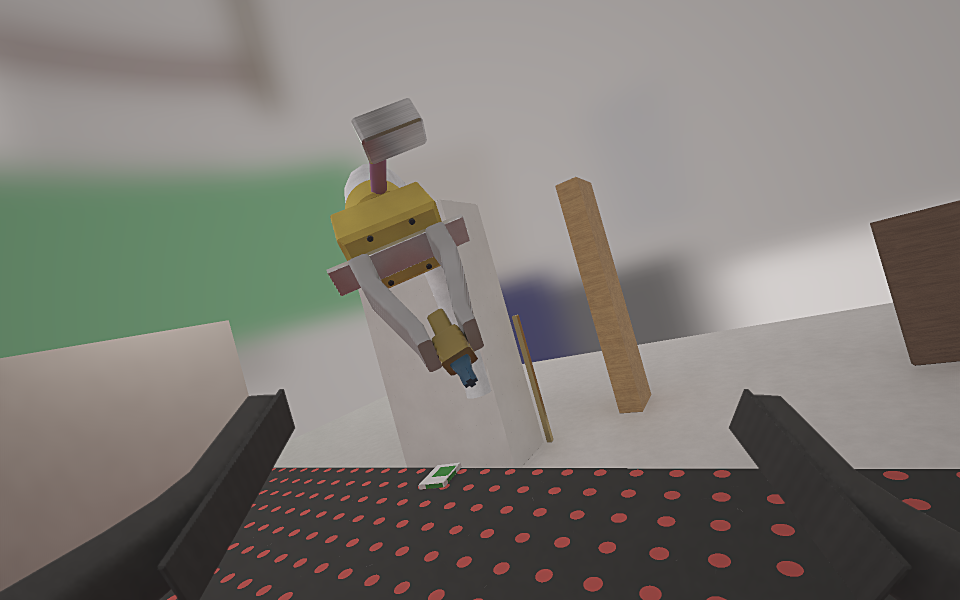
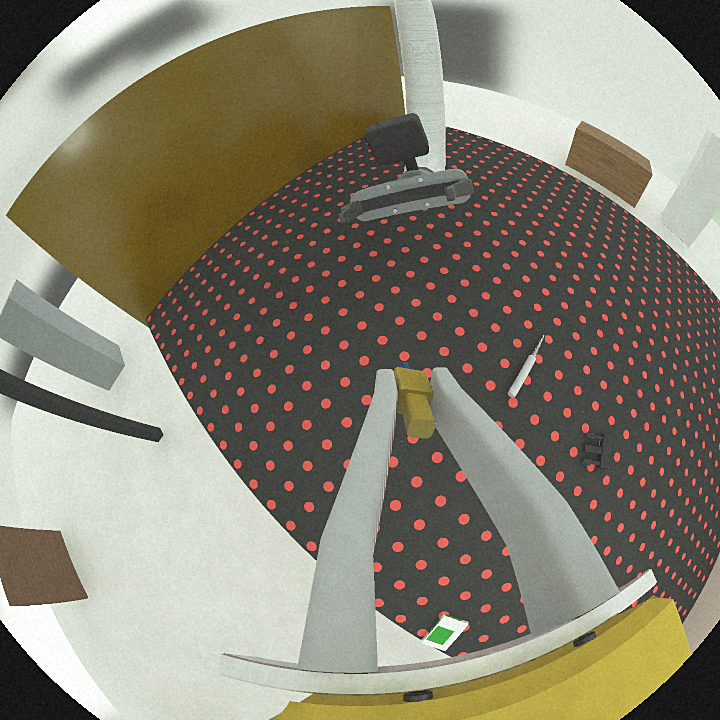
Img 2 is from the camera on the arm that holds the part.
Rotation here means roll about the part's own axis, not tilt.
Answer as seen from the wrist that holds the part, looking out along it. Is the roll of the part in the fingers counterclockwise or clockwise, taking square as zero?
Clockwise
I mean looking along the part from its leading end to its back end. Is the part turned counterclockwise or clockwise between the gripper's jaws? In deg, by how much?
11° counterclockwise
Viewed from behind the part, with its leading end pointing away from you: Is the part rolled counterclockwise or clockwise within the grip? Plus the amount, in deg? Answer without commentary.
11° clockwise
